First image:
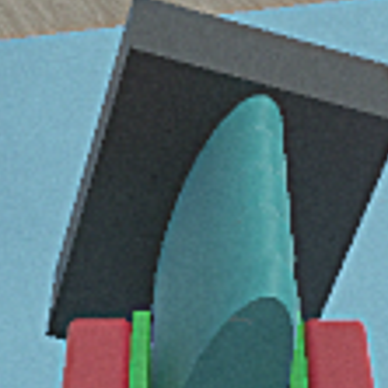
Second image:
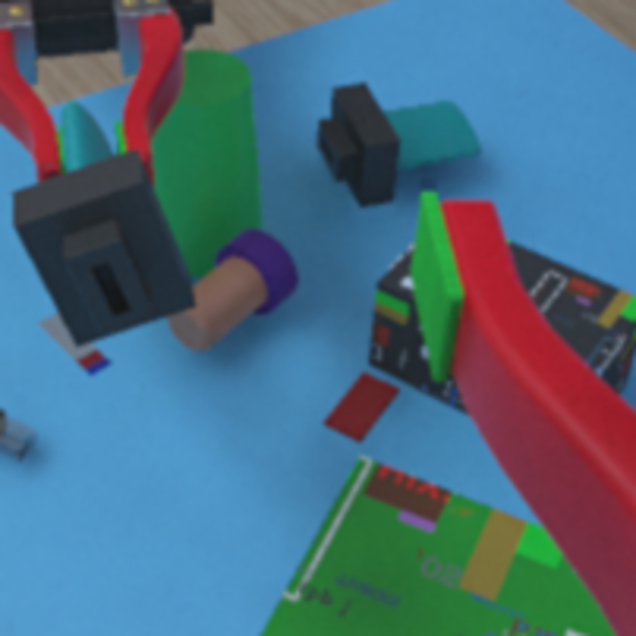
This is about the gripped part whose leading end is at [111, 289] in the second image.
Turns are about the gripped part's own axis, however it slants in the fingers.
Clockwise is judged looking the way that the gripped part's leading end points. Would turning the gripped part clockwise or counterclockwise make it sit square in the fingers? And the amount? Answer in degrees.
17° counterclockwise
